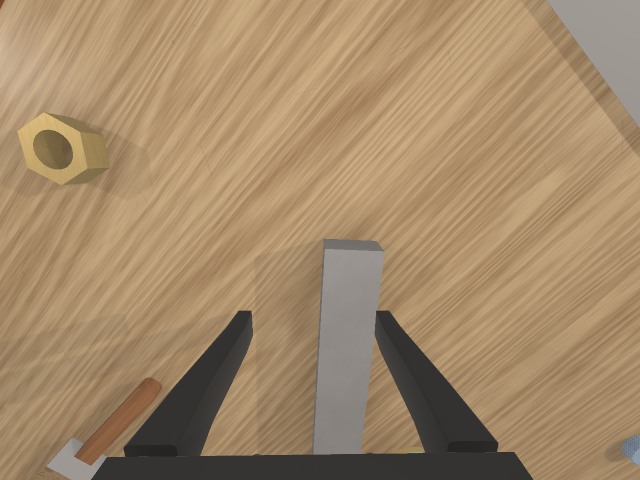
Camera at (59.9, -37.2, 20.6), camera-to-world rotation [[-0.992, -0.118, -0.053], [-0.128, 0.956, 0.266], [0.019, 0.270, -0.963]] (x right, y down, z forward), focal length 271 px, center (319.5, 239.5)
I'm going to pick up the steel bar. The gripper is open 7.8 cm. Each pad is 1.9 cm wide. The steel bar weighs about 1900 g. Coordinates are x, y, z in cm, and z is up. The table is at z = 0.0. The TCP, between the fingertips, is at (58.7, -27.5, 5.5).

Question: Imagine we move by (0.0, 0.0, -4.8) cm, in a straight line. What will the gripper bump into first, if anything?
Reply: The steel bar

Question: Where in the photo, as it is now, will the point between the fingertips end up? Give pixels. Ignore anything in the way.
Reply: (314, 289)
